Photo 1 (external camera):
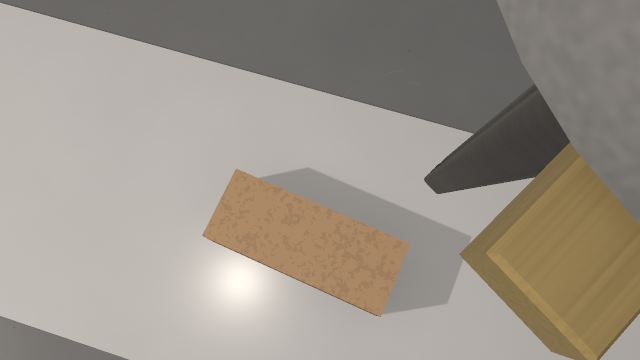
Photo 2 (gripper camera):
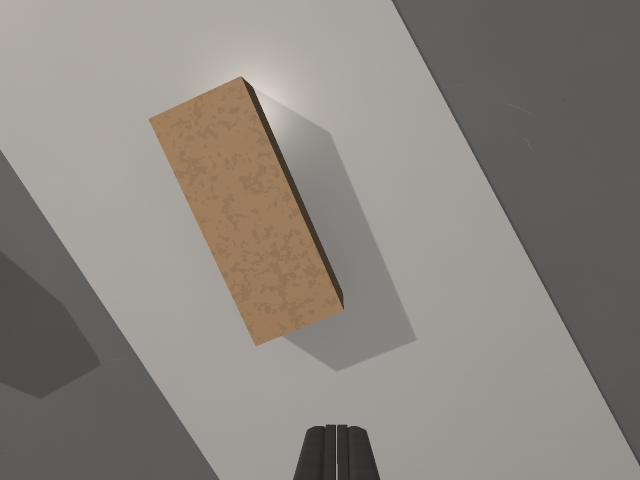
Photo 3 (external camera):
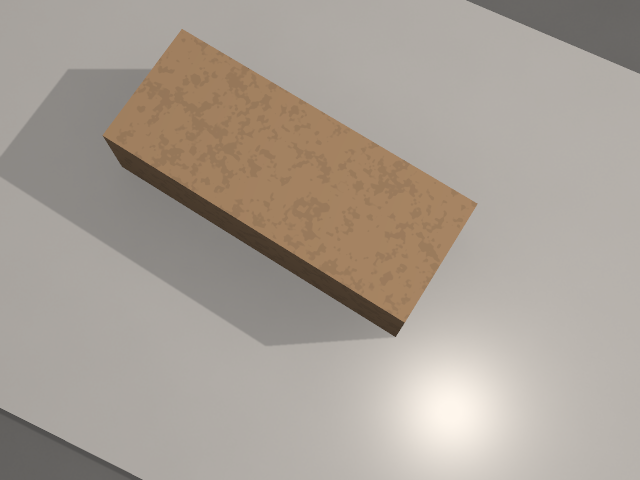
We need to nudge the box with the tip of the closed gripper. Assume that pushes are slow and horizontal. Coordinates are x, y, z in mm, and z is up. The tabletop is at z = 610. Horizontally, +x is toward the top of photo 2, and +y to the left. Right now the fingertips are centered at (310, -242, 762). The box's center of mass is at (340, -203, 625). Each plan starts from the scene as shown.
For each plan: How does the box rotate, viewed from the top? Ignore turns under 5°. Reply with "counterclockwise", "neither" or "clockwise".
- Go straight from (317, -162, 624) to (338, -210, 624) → counterclockwise
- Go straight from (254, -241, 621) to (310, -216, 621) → neither
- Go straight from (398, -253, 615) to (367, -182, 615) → counterclockwise
